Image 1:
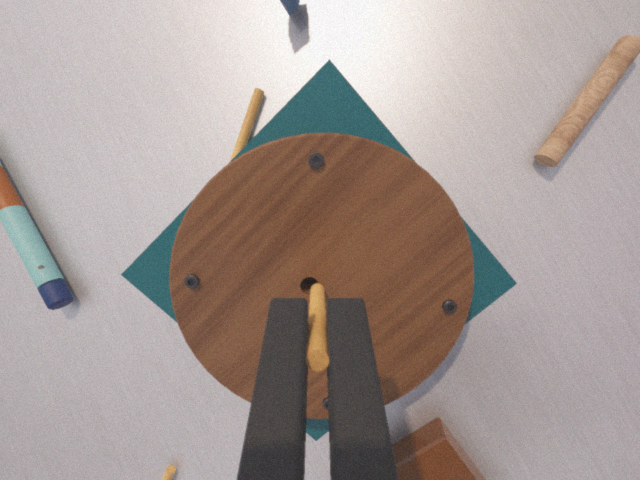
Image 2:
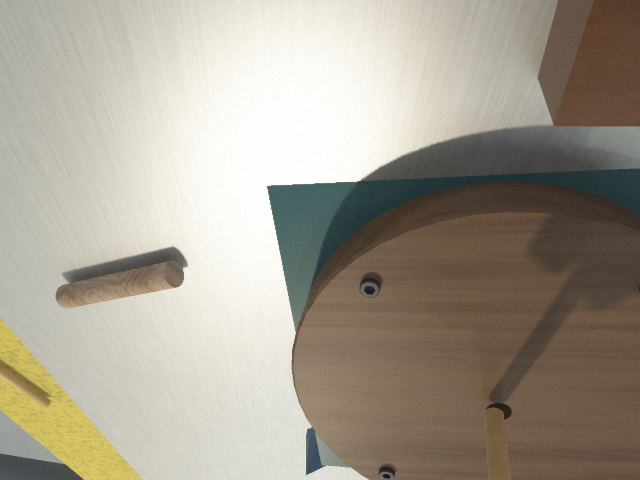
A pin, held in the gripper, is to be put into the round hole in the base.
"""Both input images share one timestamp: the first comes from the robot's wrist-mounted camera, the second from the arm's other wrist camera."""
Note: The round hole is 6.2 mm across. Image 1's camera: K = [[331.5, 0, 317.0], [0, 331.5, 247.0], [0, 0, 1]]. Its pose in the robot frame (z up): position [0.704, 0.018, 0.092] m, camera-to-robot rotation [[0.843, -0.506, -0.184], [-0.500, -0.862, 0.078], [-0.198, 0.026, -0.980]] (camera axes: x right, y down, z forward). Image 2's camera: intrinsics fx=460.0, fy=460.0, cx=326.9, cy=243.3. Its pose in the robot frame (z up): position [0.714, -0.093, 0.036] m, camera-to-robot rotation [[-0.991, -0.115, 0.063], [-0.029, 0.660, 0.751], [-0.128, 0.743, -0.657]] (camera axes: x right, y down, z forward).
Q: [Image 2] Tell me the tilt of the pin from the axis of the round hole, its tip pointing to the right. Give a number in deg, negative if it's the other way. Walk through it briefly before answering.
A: Tip at [493, 413]
10 mm back along its center line: [497, 452]
If it were straight, that would be at [499, 450]
The difference has a component of 3.0 px to the left
At about 4.78 px/mm, that's 3.0 / 4.78 = 0.6 mm
Its back end leans asin(0.6 / 10) = 3° that way, so its tip points to the right
So: 3
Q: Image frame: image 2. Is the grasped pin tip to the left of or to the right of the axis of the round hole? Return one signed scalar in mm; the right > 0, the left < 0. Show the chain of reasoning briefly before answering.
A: Tip at [493, 413], round hole at [498, 411]
Gap along the axis ≈ 2.4 mm
Pushed straight in, it lands at [492, 405]
Its miss has a component of 4.9 px to the left
Scale that way ≈ 4.32 px/mm
Offset = 4.9 / 4.32 = 1.1 mm
So: -1.1
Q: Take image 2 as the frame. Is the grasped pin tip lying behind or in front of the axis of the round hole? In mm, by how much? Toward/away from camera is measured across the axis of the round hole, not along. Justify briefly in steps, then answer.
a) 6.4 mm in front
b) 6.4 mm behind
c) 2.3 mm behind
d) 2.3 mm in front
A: Image 2: tip at [493, 413], round hole at [498, 411]
Image 1: tip at [317, 290], round hole at [309, 285]
Let g be the gap along the axis, d the offset away from image 2's camera, and s the offset to the right in image 2
s ≈ -1.1 mm
In image 2 it looks 0.3 mm out along the axis: 0.76 g + 0.65 d = 0.3
In image 1 it looks 1.3 mm out along the axis: 0.37 g - 0.54 d + 0.76 s = 1.3
Solving: g = 2.4 mm, d = -2.3 mm
So: d
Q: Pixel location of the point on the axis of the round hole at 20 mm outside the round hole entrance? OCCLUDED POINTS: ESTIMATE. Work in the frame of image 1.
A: [309, 313]
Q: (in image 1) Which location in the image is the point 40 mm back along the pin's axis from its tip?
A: [317, 349]
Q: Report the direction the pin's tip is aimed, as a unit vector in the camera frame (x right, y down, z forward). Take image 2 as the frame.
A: [0.21, -0.56, 0.80]
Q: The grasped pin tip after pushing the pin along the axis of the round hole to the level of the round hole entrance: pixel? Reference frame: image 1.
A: [317, 287]
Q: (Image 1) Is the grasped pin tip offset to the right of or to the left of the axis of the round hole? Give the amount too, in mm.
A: right, 2.5 mm
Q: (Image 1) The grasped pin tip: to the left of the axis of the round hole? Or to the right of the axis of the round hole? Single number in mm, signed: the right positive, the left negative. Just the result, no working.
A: 2.5
